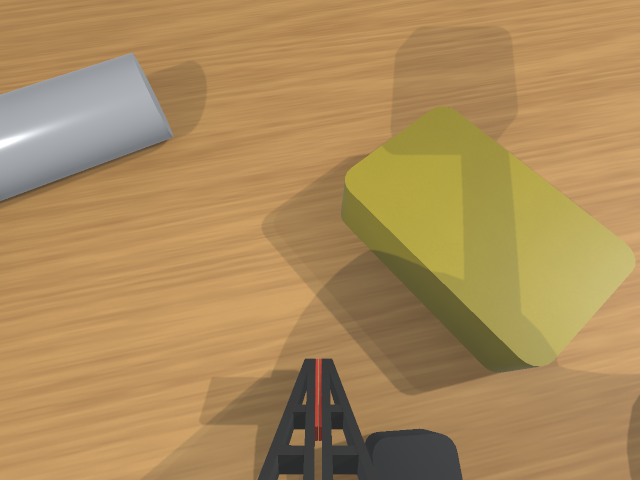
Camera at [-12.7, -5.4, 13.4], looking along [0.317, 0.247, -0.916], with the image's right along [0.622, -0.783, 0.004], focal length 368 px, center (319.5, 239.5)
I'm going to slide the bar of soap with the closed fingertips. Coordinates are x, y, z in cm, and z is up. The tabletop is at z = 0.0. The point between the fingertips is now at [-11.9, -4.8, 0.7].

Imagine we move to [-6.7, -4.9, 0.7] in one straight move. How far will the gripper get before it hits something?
About 4.0 cm
